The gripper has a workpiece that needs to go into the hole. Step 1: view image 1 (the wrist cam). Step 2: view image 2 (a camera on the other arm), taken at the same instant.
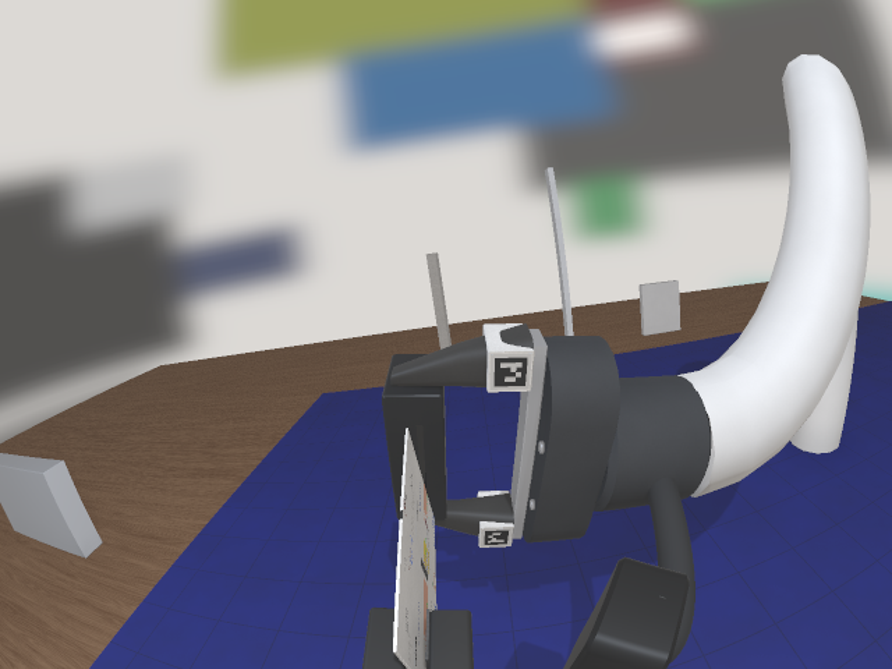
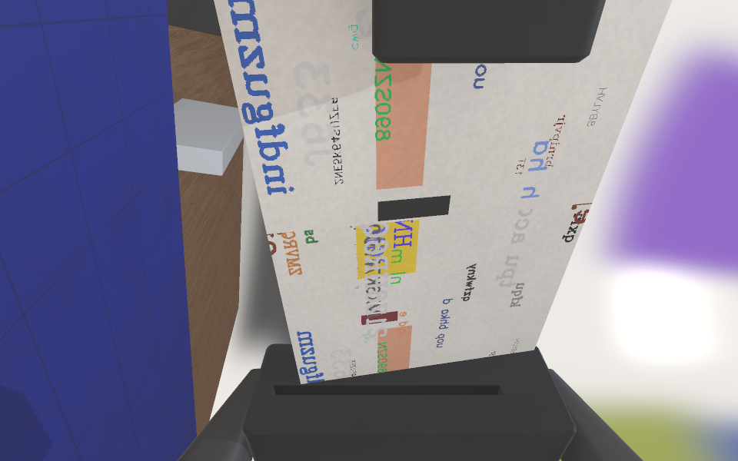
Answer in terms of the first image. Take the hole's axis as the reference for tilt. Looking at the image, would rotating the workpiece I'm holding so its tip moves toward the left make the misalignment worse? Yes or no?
Yes
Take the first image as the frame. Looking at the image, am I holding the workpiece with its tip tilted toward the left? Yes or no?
Yes
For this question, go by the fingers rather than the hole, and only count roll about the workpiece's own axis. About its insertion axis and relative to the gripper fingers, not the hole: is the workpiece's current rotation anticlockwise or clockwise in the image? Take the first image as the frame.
anticlockwise
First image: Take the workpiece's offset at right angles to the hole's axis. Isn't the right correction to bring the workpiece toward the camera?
No
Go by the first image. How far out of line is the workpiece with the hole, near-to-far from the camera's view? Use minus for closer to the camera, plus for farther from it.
-8 mm
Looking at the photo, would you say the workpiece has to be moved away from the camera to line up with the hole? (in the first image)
Yes
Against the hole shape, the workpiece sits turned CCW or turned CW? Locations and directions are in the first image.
CCW
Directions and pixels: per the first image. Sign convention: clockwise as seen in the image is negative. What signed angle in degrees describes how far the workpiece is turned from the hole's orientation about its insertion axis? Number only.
9
